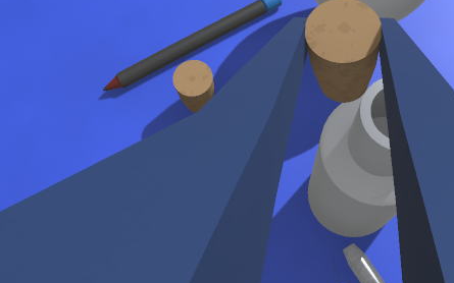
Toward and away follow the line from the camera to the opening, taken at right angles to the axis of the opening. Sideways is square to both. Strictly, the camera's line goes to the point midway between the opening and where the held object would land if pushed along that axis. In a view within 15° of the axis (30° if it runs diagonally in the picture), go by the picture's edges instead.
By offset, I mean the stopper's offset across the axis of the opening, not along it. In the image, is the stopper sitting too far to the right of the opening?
No
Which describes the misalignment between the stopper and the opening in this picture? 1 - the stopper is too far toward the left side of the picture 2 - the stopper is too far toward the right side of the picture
1
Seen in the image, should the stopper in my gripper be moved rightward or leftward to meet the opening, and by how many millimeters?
Rightward, 17.5 mm
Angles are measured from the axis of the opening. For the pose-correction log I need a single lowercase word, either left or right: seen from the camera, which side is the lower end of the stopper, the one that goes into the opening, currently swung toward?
right
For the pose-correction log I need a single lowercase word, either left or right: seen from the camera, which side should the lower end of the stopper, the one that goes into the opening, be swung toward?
left
